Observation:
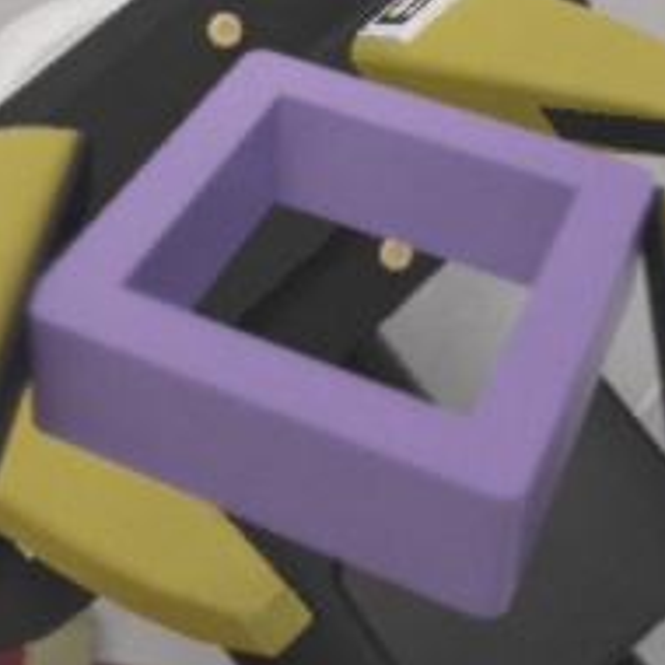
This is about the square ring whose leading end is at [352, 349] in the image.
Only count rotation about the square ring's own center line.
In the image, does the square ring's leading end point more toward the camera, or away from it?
Away
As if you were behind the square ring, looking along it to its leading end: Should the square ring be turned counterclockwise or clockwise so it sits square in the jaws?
Counterclockwise
